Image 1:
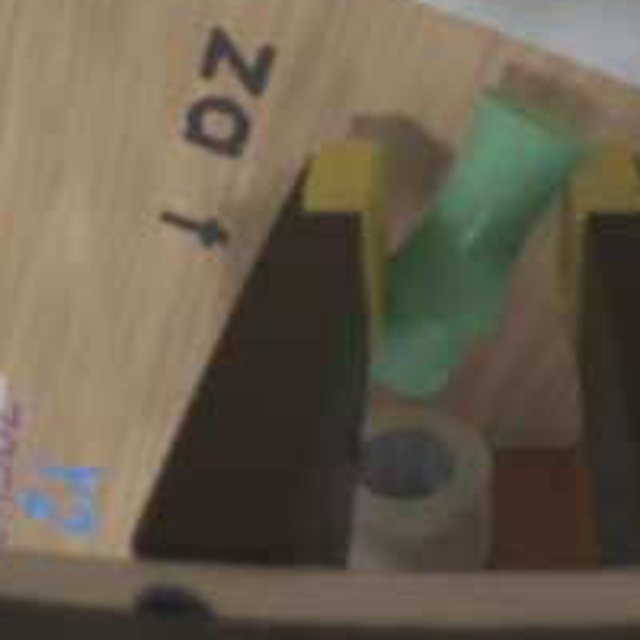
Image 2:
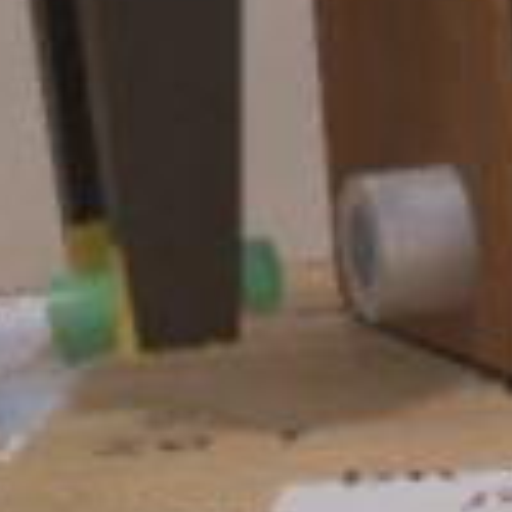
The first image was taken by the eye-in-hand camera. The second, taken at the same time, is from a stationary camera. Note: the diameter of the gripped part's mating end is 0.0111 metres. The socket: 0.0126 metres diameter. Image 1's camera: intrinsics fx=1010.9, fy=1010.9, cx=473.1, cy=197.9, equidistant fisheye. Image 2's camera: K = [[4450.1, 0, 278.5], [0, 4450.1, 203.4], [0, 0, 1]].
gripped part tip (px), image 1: (395, 368)
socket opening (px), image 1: (404, 463)
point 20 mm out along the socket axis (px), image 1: (397, 331)
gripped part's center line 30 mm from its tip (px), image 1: (525, 142)
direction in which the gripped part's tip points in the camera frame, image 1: [-0.48, 0.84, 0.25]
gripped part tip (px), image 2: (273, 269)
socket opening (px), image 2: (361, 248)
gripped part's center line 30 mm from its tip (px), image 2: (82, 317)
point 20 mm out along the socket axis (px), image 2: (230, 264)
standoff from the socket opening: 13.8 mm
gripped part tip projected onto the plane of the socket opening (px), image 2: (363, 257)
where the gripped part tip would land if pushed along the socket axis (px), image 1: (400, 455)

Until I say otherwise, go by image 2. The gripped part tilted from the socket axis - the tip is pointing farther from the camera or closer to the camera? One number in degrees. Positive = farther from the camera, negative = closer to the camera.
-30

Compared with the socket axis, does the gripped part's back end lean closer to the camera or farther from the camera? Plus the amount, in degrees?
farther, 30 degrees

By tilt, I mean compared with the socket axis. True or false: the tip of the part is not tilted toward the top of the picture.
False

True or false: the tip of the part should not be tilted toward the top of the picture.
True

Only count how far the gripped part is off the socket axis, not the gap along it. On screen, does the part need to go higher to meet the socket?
Yes
